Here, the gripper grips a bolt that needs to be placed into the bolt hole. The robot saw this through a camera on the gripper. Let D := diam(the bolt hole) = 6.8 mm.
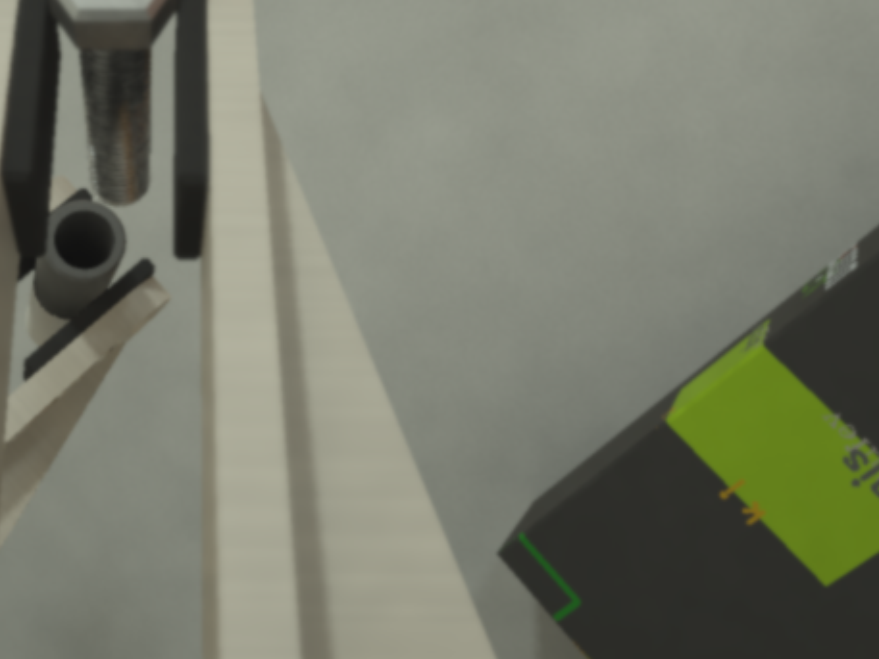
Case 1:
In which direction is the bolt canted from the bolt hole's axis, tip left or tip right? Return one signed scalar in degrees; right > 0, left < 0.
11
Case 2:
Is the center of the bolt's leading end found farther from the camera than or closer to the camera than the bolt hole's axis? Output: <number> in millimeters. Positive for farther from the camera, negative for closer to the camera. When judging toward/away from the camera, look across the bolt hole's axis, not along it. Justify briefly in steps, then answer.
Tip at (120, 181), bolt hole at (84, 239)
Gap along the axis ≈ 17.0 mm
Pushed straight in, it lands at (102, 229)
Its miss has a component of 15.6 px farther from the camera
Scale that way ≈ 8.72 px/mm
Offset = 15.6 / 8.72 = 1.8 mm
Answer: 1.8
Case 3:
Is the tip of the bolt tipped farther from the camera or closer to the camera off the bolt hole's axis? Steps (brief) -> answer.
If it were straight, the bolt would be seen about 20° from end-on
It's seen about 29° from end-on
Its rear end leans 29 - 20 = 9° farther from the camera, so its tip points closer to the camera
Answer: Closer
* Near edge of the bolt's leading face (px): (110, 206)
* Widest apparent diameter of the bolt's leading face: 60 px
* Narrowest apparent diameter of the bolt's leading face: 51 px
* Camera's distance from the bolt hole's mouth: 12.3 cm
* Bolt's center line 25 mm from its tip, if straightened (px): (159, 78)
